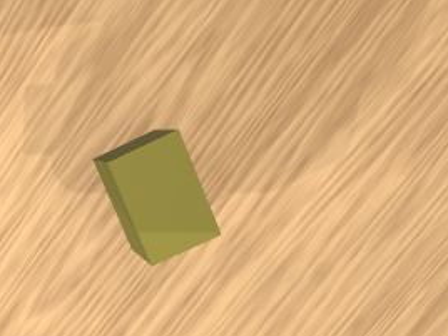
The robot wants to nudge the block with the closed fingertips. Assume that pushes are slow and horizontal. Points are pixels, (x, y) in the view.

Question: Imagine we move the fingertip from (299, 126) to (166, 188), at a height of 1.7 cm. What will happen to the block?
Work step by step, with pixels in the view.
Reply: In the view, it goes mostly left.
The center of mass is at (153, 194).
The push's line passes through the center of mass.
Pushing left, through the center of mass, slides it with almost no turn.
Answer: It slides along with almost no turn.
